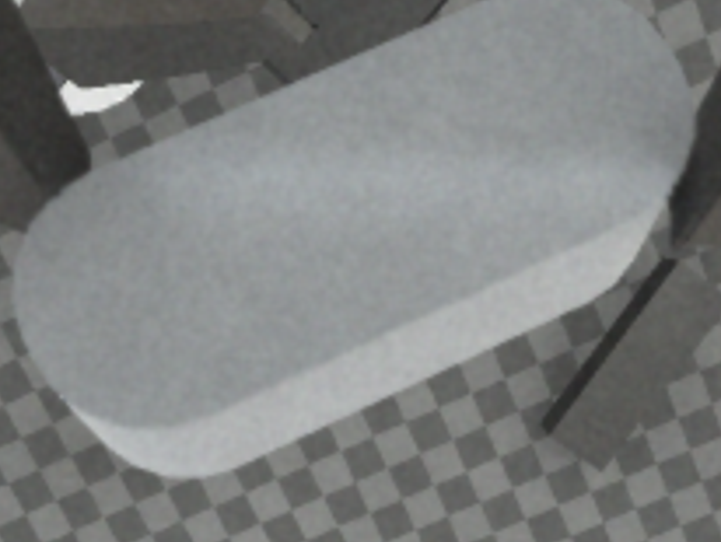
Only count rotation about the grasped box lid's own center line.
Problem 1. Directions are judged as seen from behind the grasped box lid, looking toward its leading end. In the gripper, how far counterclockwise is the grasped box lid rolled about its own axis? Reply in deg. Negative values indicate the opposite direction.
27
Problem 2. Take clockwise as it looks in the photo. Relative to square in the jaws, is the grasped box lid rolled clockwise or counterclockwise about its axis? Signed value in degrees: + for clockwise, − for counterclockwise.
-27
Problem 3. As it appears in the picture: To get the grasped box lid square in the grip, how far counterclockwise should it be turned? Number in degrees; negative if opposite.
-27
